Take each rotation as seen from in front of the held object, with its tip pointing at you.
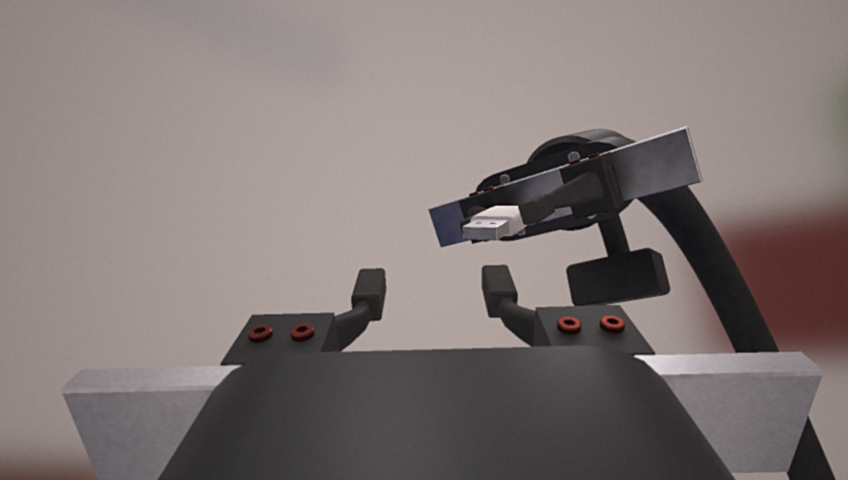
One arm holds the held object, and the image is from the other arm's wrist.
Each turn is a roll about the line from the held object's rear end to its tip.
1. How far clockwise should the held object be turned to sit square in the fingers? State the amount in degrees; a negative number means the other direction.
-16
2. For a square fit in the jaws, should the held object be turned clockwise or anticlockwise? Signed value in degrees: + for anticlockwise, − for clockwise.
+16
